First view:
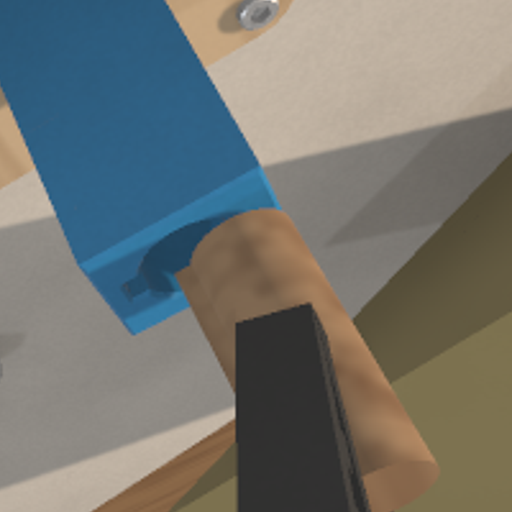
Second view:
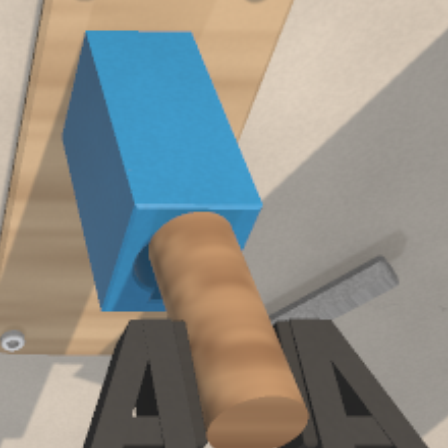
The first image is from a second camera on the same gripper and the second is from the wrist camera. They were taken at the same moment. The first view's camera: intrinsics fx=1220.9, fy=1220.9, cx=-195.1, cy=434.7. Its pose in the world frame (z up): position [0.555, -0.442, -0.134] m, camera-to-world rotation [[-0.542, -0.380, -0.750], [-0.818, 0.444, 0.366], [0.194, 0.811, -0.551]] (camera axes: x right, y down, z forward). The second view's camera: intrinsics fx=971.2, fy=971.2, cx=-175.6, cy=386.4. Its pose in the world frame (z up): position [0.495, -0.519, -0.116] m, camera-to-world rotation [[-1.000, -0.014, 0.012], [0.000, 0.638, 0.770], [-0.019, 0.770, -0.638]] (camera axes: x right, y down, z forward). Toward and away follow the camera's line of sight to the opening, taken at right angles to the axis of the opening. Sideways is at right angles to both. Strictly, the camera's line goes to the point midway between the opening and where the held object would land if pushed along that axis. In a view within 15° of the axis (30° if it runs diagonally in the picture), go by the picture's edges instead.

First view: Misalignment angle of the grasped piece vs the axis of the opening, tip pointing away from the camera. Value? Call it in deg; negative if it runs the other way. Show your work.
If it were straight, the grasped piece would be seen about 55° from end-on
It's seen about 57° from end-on
Its tail end leans 57 - 55 = 2° further from the camera, so its tip points nearer to the camera
Answer: -2
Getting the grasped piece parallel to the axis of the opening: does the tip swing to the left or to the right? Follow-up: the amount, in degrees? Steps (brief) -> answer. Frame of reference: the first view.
Tip at (241, 245)
20 mm back along its center line: (337, 418)
If it were straight, that would be at (333, 417)
The difference has a component of 3.1 px to the right
At about 12.71 px/mm, that's 3.1 / 12.71 = 0.2 mm
Its tail end leans asin(0.2 / 20) = 1° that way, so its tip points to the left
Answer: 1 degree right
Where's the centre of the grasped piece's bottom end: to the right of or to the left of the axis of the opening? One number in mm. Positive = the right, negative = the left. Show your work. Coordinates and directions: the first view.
Tip at (241, 245), opening at (192, 259)
Gap along the axis ≈ 1.2 mm
Pushed straight in, it lands at (236, 236)
Its miss has a component of 49.1 px to the right
Scale that way ≈ 11.24 px/mm
Offset = 49.1 / 11.24 = 4.4 mm
Answer: +4.4
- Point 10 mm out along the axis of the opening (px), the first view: (233, 340)
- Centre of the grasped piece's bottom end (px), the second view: (190, 243)
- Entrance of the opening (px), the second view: (178, 263)
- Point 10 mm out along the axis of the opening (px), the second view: (196, 322)
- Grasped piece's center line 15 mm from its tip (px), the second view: (223, 335)
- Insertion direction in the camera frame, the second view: [0.02, -0.77, 0.64]
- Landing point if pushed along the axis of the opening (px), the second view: (187, 236)
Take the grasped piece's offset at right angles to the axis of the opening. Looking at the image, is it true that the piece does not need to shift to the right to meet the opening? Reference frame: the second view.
Yes
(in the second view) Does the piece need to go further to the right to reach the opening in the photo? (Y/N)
N
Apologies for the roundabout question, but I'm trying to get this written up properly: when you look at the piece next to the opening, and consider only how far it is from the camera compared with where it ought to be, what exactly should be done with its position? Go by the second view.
Move it farther from the camera
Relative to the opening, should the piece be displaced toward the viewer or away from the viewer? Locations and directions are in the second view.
Away from the viewer
